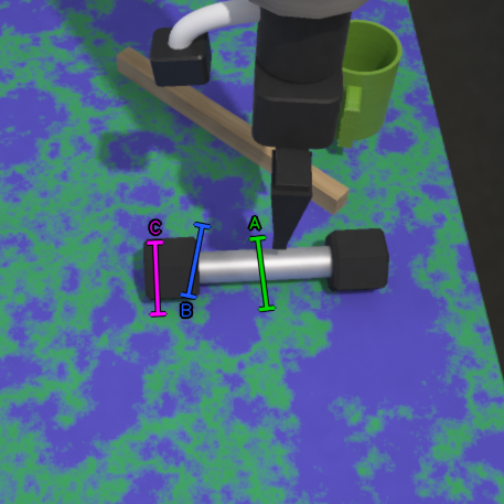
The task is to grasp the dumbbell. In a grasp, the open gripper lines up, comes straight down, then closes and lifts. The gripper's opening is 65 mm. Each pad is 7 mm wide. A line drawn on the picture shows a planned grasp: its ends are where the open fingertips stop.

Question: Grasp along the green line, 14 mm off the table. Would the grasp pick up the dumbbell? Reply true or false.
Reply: true
